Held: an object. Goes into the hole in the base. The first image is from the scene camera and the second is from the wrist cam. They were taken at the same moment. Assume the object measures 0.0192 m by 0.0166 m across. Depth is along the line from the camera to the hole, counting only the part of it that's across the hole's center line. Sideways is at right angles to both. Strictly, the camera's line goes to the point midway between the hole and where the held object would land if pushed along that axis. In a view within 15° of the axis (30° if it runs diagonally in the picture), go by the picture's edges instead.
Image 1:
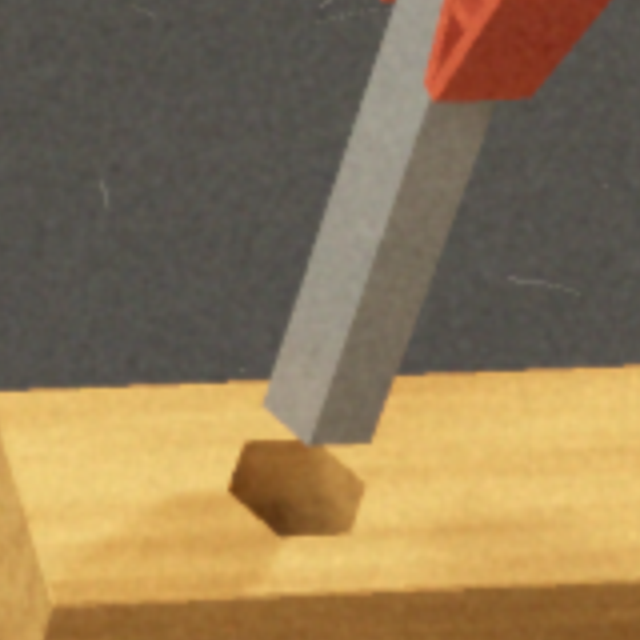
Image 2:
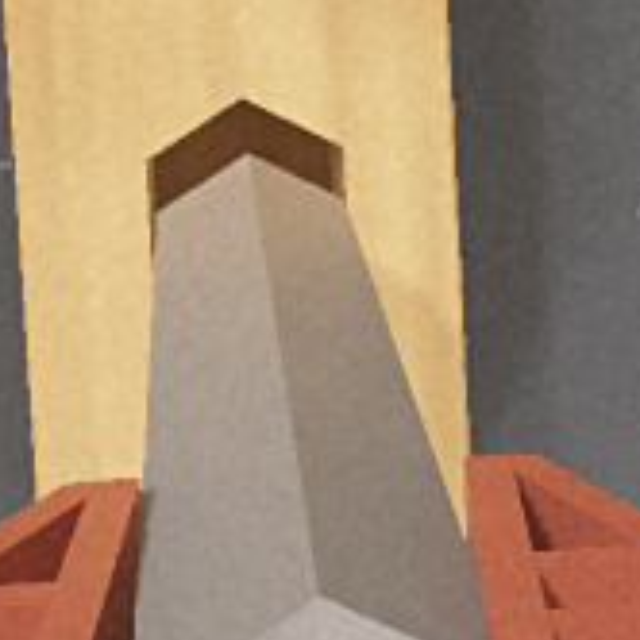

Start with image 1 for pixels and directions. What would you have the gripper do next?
It's lined up and straight, so slide it straight in.

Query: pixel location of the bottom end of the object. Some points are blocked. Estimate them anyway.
[323, 403]

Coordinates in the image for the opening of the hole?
[296, 487]

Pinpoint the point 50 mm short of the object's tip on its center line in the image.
[403, 174]

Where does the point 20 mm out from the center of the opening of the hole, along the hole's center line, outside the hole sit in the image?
[326, 403]

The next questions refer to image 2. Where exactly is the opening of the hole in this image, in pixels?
[248, 209]

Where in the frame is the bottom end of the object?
[254, 259]

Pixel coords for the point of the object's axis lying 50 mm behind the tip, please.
[277, 429]

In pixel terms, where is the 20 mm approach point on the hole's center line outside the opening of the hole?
[254, 255]

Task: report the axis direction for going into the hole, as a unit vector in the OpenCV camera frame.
[-0.12, -0.08, 0.99]

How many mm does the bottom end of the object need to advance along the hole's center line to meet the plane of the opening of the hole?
19.9 mm

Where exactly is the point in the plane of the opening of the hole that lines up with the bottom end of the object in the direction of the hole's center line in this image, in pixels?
[248, 213]

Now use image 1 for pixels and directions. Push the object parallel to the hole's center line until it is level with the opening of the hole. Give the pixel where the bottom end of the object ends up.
[294, 487]

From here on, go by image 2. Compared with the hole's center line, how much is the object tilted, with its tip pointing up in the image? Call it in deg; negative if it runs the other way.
0
